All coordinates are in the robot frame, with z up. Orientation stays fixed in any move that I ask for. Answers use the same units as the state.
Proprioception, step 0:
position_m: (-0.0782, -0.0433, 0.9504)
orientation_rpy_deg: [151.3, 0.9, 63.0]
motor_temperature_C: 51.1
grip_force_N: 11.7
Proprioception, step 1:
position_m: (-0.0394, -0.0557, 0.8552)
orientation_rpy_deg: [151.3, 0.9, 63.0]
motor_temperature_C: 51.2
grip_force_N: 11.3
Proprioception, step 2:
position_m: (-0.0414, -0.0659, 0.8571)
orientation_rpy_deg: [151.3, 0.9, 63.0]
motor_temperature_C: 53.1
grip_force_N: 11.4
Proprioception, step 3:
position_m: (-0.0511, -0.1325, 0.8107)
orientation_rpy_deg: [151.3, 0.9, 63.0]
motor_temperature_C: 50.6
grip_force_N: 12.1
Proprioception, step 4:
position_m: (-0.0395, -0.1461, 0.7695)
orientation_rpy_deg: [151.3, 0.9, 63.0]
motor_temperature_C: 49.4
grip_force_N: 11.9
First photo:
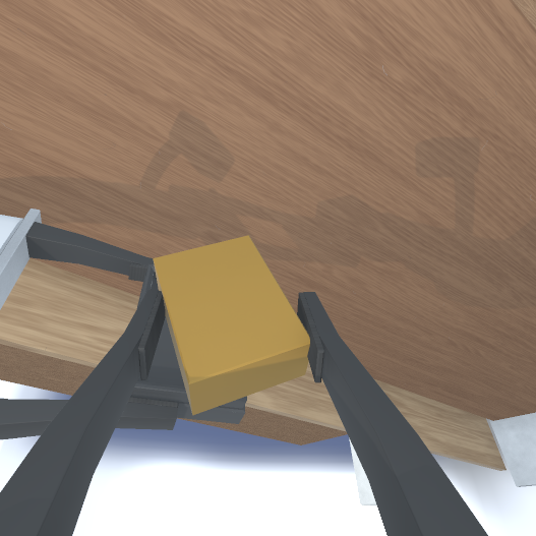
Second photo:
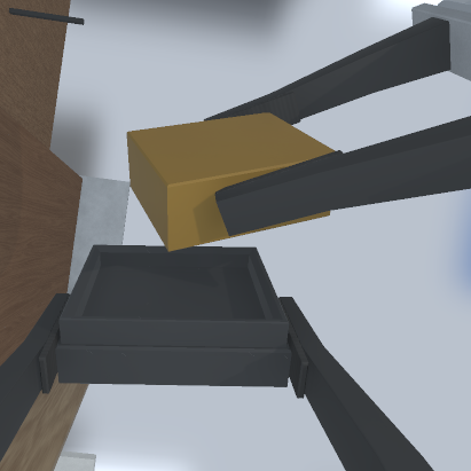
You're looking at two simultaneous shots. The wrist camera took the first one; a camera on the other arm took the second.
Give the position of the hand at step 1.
(-0.0394, -0.0557, 0.8552)
